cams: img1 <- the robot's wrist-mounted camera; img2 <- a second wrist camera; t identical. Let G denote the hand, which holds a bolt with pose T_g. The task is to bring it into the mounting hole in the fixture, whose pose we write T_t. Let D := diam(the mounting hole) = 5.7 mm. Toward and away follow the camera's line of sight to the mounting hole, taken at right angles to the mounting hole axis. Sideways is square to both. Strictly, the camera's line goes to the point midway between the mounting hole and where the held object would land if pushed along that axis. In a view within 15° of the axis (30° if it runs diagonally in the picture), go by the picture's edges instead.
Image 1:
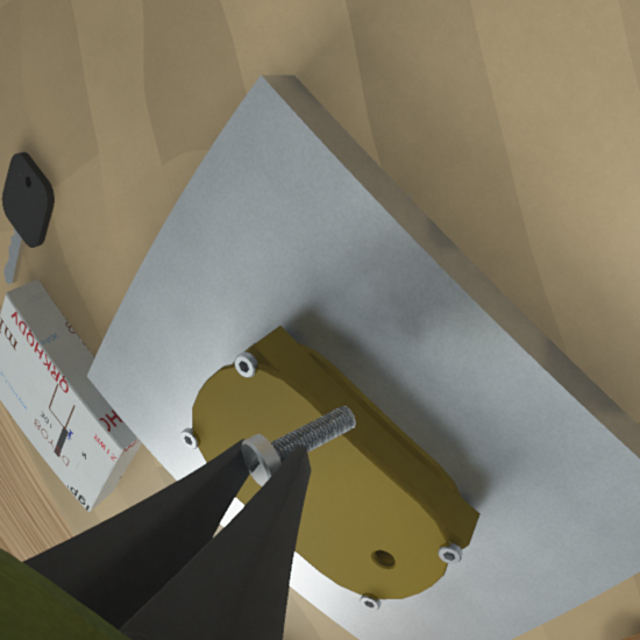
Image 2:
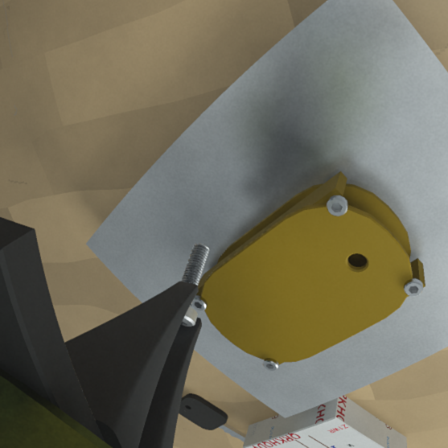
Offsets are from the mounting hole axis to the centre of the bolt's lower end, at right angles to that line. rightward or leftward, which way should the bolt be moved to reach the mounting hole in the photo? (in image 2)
rightward
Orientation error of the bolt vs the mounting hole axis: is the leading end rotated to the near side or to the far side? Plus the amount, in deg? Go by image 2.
Near side, 24°
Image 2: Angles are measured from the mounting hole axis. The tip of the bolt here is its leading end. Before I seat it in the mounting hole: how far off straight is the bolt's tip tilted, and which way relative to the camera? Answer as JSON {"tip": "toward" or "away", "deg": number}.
{"tip": "toward", "deg": 24}
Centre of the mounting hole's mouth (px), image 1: [383, 559]
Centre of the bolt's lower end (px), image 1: [348, 416]
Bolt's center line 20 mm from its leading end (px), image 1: [266, 459]
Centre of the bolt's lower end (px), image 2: [201, 247]
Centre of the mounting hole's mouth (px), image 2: [357, 262]
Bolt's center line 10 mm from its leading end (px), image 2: [191, 277]
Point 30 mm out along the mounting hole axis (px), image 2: [347, 338]
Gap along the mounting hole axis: 5.2 mm
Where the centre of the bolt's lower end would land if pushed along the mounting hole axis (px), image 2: [208, 238]
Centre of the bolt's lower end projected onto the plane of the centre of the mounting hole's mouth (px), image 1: [358, 404]
